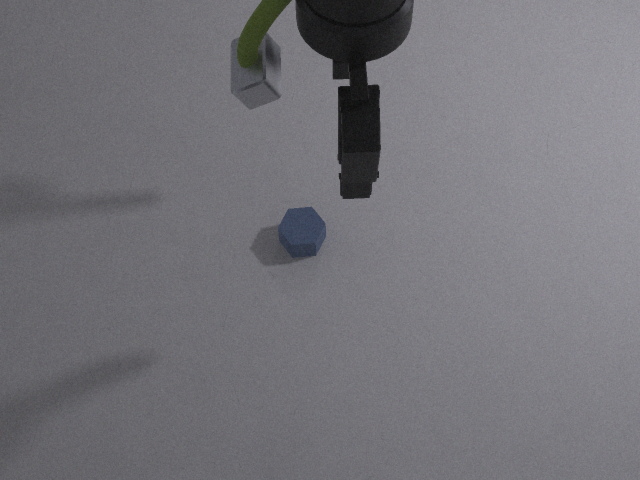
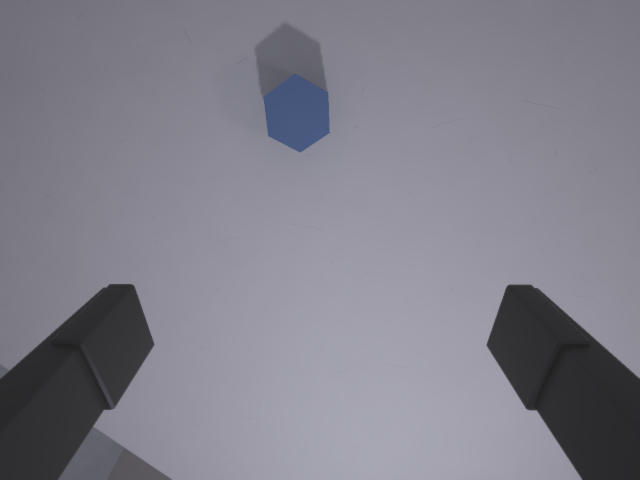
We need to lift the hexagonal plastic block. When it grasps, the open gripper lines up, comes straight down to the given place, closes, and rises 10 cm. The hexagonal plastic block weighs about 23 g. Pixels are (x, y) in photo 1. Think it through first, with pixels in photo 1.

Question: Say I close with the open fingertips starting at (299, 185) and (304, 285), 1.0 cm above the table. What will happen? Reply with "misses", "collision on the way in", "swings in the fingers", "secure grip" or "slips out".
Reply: Way in: clear.
The fingers overlap it by 1.4 cm from their tips.
Width at the pads: 3.5 cm
Once gripped, the pads press on it head-on.
Weight: about 23 g
Center of mass: (302, 232), 0.0 cm horizontally from the middle of where it's gripped
The pads can hold that.
Answer: secure grip
